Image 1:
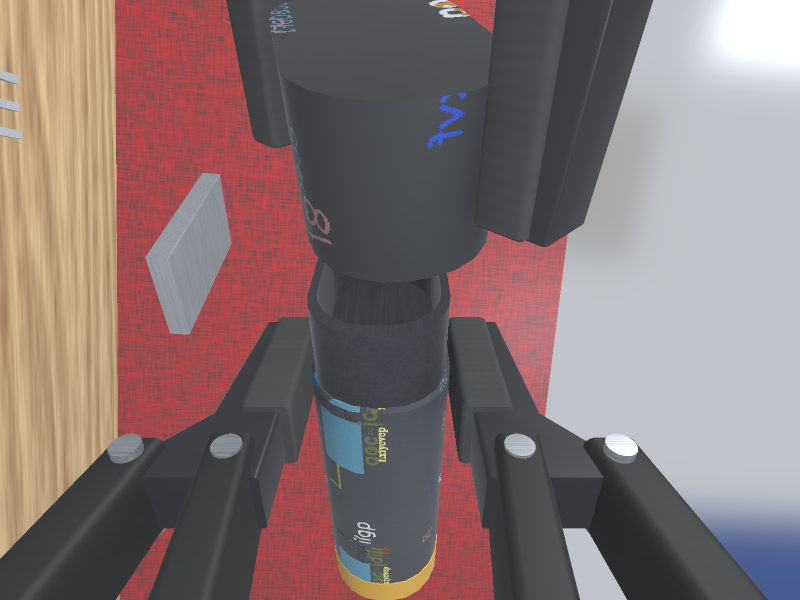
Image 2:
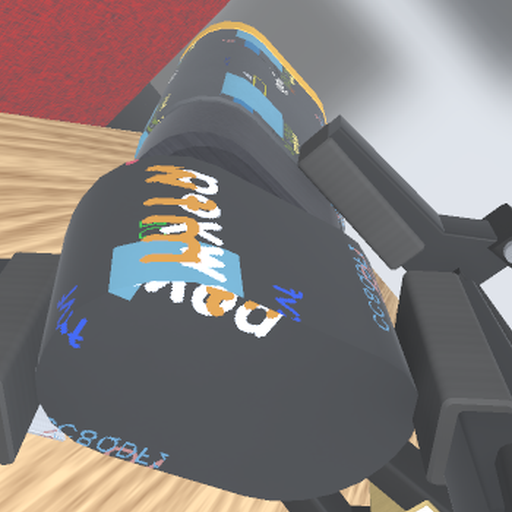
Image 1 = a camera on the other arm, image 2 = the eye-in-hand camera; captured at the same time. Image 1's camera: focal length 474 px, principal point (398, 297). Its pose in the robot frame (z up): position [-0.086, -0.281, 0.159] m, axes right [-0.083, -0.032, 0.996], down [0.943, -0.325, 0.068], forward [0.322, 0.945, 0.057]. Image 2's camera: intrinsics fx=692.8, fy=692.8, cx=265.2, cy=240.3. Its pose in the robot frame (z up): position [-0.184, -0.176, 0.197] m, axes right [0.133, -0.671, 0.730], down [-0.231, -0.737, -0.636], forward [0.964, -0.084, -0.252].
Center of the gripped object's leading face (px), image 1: (384, 193)
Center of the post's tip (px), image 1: (380, 265)
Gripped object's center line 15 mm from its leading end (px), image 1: (382, 120)
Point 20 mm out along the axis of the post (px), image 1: (378, 173)
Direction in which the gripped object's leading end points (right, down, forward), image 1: [0.01, 0.71, 0.71]
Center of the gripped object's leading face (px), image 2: (225, 270)
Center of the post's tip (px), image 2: (237, 242)
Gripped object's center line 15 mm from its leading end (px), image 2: (231, 333)
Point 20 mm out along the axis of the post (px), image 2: (231, 300)
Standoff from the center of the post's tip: 15.0 mm
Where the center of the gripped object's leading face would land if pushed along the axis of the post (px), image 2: (231, 229)
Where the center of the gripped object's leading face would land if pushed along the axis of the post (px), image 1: (385, 259)

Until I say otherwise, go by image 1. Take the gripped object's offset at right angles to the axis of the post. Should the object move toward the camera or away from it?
toward

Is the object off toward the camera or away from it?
away

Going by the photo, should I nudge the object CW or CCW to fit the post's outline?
Nudge it 14.0° CW.

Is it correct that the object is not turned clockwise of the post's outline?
Yes

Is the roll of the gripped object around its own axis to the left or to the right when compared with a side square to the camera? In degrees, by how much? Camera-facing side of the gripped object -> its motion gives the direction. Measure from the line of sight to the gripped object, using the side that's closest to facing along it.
Right, 11.8°

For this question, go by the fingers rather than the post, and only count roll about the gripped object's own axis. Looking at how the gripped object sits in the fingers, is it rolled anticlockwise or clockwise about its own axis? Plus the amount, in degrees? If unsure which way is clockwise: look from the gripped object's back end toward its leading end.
Clockwise, 31.5°

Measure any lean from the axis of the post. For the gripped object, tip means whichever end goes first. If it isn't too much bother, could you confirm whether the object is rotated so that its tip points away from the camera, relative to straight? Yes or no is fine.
Yes

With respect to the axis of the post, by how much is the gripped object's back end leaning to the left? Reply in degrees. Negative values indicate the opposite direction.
0.7

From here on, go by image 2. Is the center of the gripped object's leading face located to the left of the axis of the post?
Yes

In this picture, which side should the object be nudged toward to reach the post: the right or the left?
It should be nudged toward the right.
